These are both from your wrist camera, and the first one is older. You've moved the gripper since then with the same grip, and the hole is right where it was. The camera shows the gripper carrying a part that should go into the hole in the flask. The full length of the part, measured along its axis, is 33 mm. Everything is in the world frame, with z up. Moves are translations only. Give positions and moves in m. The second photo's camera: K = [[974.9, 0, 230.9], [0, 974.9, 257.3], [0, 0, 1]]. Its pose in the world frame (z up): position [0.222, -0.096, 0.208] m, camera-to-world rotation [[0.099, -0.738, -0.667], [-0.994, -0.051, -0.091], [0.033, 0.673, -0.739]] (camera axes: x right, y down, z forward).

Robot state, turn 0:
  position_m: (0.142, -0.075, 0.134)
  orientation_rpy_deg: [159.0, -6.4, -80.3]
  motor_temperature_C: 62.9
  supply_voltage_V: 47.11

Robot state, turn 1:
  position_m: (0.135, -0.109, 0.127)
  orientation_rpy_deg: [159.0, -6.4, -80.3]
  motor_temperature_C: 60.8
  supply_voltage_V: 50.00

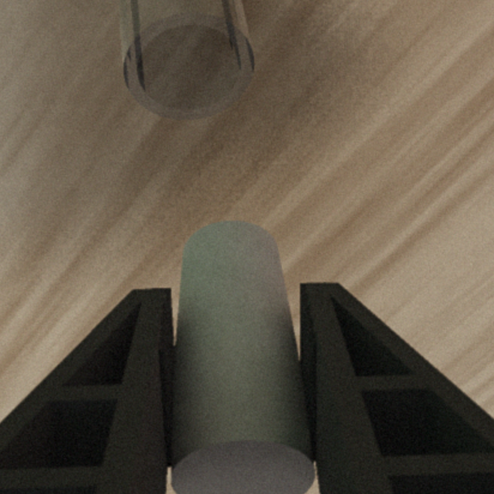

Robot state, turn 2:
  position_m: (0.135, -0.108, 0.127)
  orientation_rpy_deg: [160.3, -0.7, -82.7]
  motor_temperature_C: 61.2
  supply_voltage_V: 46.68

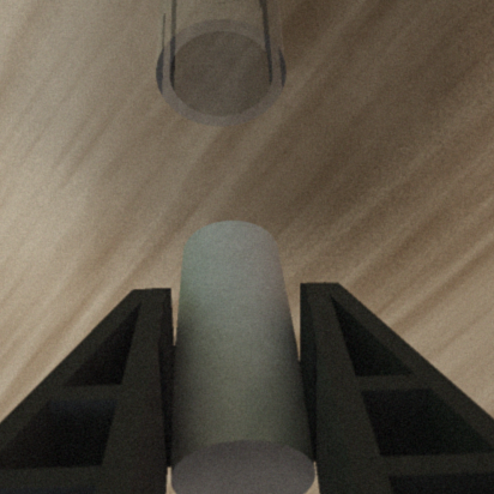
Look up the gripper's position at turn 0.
(0.142, -0.075, 0.134)
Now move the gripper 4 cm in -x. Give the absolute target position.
(0.095, -0.108, 0.127)
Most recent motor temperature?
61.2 C
